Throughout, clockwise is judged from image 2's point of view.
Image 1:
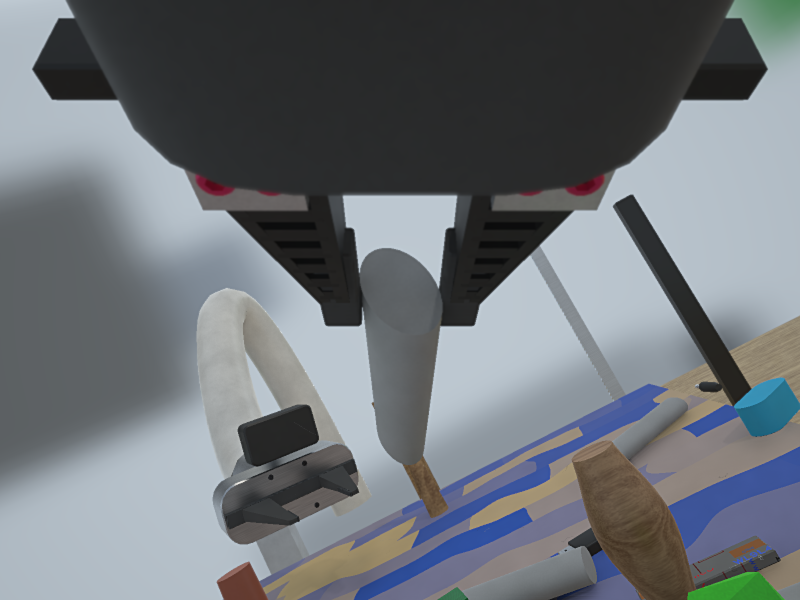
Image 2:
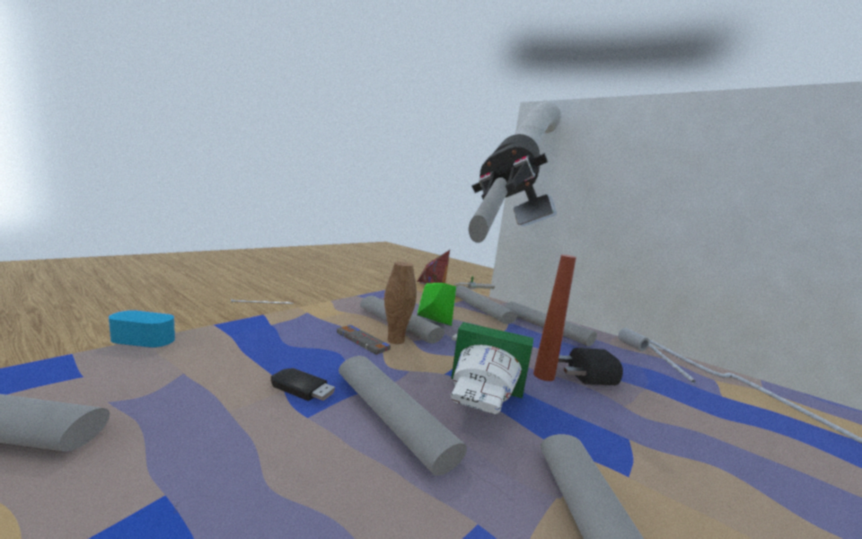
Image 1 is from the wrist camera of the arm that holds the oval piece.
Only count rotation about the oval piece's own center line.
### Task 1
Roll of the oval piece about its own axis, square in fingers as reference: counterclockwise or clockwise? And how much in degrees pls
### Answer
clockwise, 29.6 degrees
